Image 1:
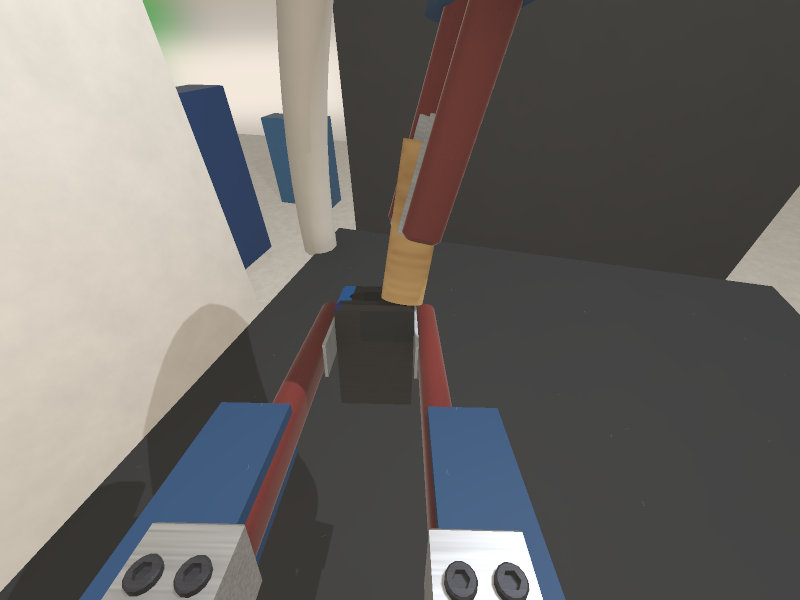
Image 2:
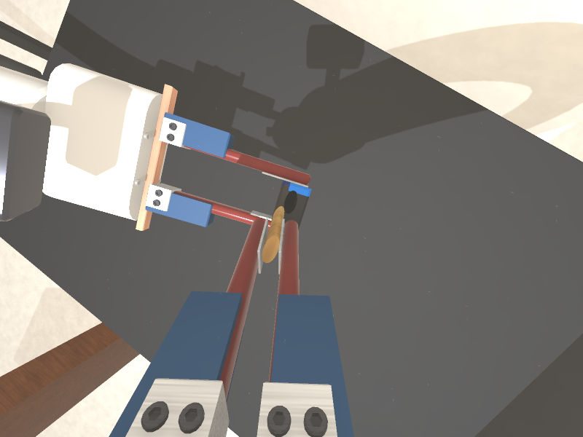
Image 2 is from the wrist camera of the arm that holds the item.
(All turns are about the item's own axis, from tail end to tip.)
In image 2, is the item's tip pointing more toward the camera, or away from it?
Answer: away
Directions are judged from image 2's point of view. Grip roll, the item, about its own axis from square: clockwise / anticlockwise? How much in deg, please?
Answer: clockwise, 19°
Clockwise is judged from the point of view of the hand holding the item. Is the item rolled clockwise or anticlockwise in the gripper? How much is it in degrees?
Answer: clockwise, 19°
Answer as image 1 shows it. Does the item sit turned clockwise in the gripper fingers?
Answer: yes
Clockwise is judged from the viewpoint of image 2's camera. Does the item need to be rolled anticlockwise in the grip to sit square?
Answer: yes
